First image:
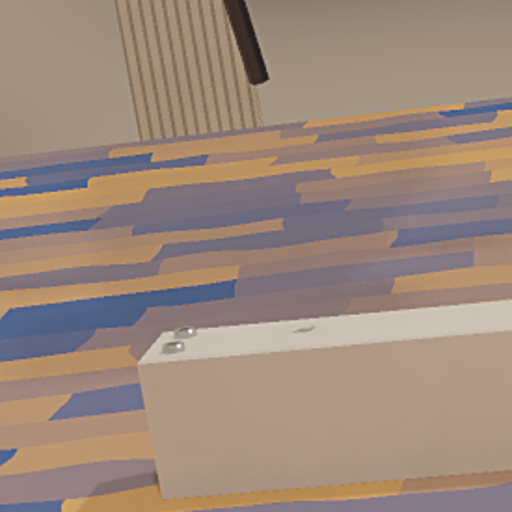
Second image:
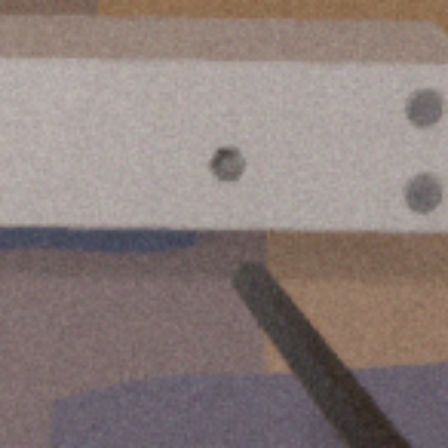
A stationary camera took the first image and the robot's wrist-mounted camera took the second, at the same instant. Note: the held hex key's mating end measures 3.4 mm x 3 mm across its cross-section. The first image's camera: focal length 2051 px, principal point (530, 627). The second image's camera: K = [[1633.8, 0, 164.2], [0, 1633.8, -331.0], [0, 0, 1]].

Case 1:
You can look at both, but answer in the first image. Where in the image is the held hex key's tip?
(259, 82)

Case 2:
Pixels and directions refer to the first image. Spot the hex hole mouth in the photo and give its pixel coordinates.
(302, 329)

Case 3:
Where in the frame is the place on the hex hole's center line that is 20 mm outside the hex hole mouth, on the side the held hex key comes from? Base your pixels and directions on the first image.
(284, 213)

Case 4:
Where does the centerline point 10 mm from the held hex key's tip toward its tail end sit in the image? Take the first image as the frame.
(240, 21)

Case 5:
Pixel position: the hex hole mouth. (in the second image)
(229, 165)

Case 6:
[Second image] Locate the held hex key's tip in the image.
(250, 280)

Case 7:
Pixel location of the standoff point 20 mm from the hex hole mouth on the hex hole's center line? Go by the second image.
(237, 224)

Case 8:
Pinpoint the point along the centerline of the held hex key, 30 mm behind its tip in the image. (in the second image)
(335, 392)

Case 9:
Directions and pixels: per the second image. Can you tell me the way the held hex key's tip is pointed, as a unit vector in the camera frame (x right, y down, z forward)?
[-0.14, 0.12, 0.98]

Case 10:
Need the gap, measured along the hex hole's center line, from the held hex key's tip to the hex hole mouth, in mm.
42.2 mm

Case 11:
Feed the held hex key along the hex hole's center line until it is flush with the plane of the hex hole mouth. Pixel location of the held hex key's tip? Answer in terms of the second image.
(230, 144)

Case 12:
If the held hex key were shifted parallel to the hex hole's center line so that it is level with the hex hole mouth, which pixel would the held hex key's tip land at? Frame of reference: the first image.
(299, 332)

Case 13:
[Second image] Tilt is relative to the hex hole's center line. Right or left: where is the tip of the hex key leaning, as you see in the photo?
left

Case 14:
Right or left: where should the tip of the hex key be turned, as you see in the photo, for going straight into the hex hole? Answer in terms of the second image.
right

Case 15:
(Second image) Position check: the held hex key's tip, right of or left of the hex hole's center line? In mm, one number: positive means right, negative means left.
0.5

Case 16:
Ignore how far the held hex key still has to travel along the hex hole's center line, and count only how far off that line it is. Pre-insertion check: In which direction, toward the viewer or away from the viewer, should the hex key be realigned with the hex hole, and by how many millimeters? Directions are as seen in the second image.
Away from the viewer, 2.3 mm

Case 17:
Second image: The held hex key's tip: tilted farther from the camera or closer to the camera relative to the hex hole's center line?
Farther
